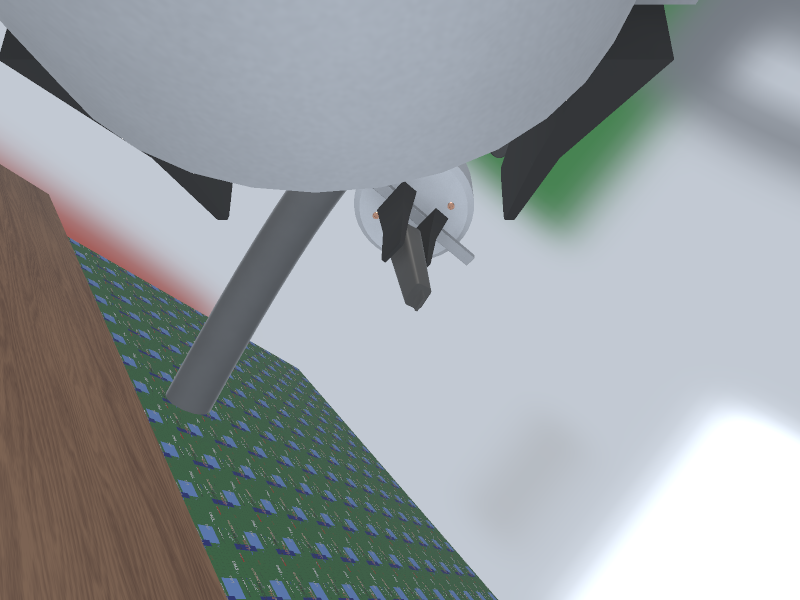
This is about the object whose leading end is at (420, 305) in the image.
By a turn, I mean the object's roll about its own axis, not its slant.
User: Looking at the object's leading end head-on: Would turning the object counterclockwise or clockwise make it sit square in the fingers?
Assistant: Clockwise
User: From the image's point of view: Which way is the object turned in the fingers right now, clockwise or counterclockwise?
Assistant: Counterclockwise
